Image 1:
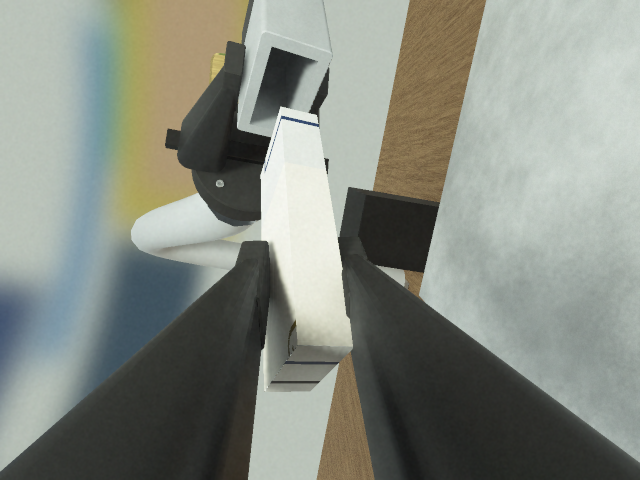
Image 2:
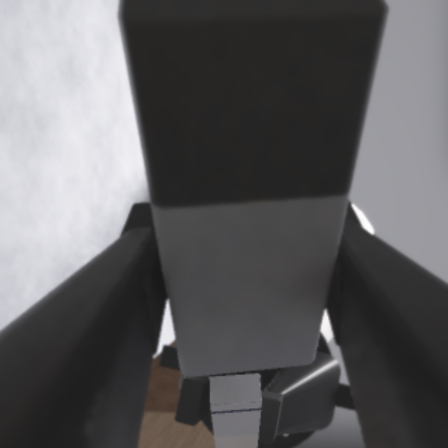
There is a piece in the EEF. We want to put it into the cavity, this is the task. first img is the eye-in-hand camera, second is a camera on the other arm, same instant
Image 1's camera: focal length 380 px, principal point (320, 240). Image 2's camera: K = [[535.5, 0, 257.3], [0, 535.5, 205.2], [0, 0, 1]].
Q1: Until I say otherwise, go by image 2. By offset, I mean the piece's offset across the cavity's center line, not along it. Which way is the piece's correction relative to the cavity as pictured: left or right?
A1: Right

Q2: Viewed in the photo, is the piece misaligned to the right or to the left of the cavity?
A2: Left

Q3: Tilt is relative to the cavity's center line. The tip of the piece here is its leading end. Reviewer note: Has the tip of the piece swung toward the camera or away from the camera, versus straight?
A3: The tip has swung 4.4° toward the camera.

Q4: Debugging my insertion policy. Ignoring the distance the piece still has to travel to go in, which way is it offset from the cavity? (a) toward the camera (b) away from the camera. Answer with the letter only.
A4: a
